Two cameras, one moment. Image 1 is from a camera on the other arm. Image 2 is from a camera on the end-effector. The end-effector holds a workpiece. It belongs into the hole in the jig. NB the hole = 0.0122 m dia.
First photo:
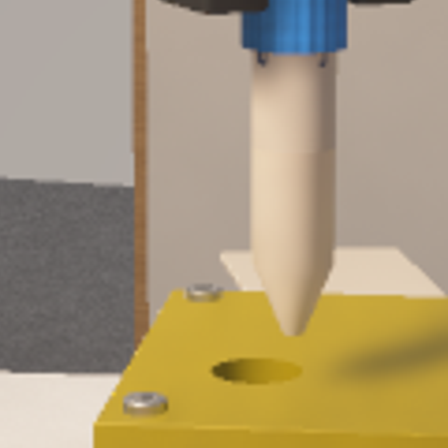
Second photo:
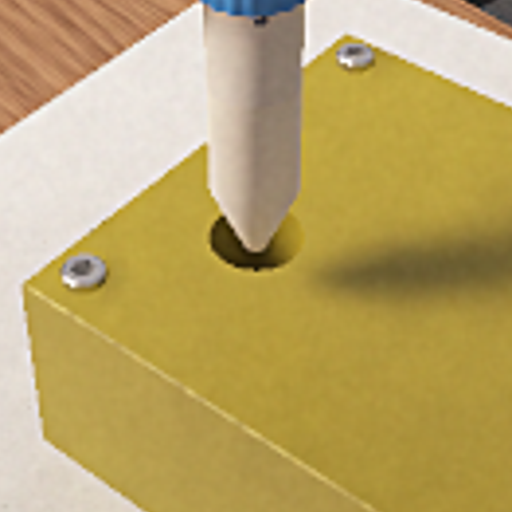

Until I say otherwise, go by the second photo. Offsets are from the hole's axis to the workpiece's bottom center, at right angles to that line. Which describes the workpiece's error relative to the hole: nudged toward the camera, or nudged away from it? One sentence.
It's nudged toward the camera.
